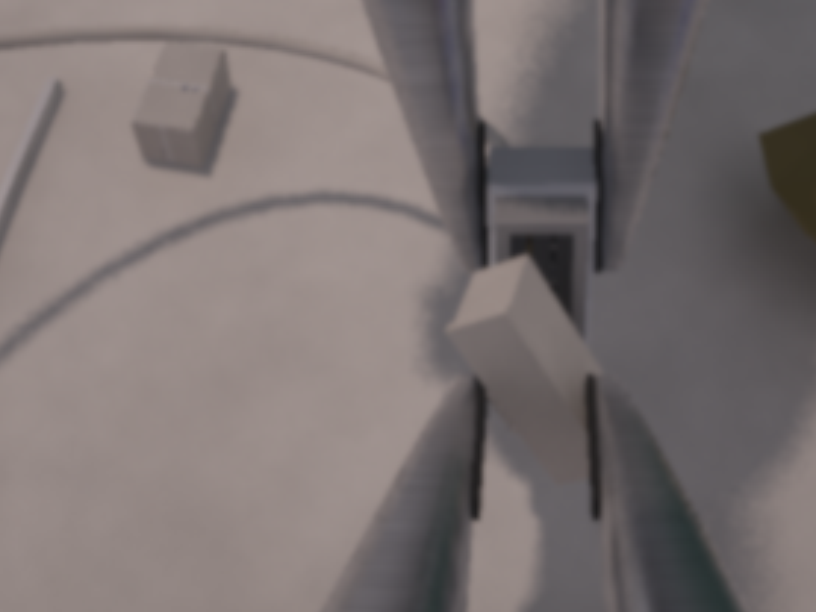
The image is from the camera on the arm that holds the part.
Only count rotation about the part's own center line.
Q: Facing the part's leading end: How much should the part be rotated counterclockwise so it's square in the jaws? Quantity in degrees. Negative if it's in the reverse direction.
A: 29

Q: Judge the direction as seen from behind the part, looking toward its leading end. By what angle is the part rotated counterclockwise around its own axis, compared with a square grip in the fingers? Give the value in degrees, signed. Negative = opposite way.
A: 29

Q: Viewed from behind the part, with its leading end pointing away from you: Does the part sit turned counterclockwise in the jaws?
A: Yes
